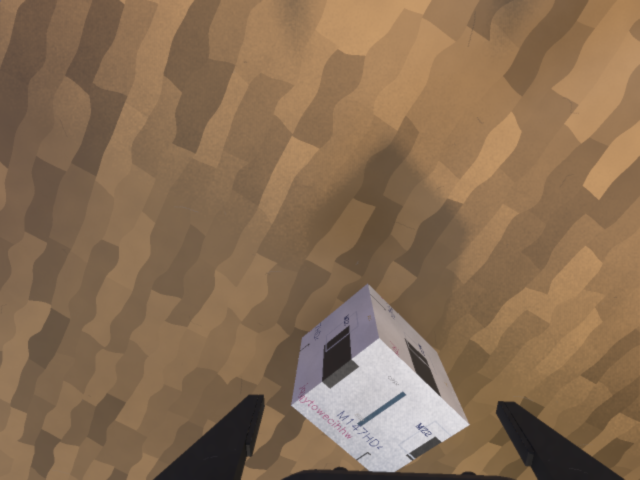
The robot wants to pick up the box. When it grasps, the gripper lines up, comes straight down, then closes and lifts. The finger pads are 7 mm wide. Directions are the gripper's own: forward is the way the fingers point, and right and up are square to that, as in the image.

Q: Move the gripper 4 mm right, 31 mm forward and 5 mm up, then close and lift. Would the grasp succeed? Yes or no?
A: No

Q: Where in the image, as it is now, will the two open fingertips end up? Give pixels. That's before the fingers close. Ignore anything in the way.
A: (284, 346) and (479, 350)
